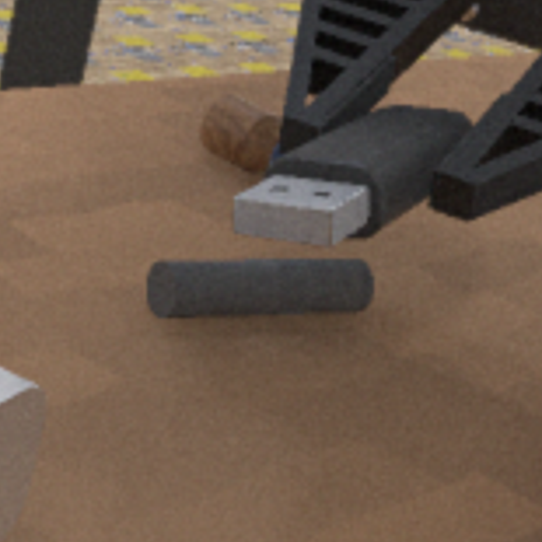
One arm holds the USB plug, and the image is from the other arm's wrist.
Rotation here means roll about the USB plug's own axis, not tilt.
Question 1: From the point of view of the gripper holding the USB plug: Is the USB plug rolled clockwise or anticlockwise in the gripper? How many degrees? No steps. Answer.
clockwise, 13 degrees
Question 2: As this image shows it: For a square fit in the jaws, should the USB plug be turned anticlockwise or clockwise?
clockwise
